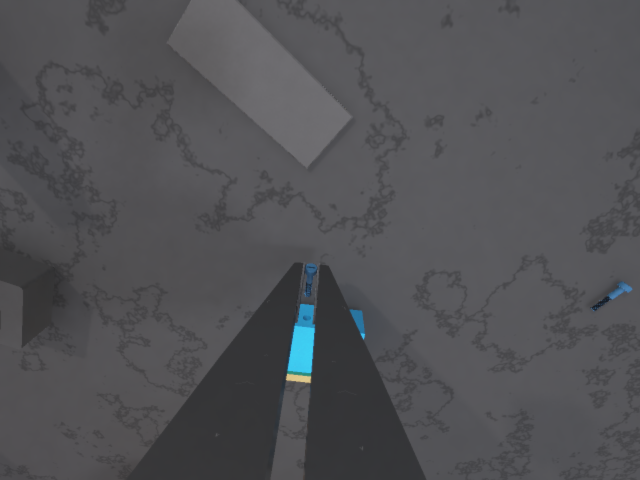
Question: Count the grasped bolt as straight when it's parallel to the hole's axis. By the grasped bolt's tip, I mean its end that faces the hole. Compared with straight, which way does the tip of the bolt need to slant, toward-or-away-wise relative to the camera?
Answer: Toward the camera
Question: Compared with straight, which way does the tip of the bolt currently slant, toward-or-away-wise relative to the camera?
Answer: Away from the camera
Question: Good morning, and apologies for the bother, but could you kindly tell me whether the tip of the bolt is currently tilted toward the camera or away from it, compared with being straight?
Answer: Away
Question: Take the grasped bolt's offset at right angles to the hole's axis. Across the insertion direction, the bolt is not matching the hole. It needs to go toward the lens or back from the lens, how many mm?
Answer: Back from the lens, 1.8 mm.
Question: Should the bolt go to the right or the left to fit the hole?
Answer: It should go to the right.
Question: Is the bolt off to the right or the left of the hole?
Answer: It's off to the left.
